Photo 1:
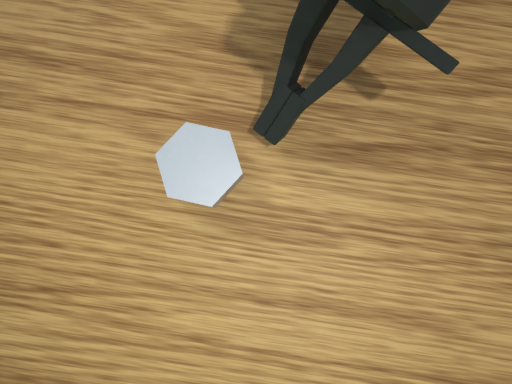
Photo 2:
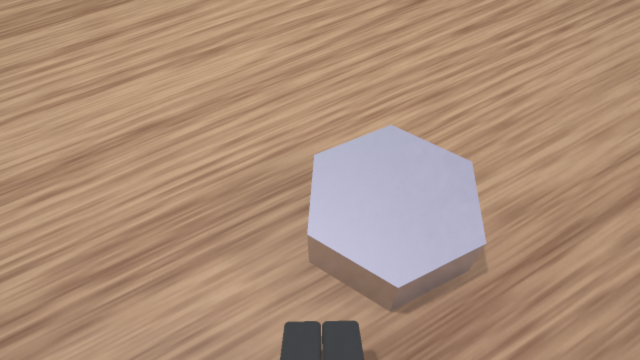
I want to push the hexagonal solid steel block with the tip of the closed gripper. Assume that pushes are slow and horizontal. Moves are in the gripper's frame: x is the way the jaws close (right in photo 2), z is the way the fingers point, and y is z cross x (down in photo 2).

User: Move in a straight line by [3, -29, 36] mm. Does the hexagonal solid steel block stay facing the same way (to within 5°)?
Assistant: No.
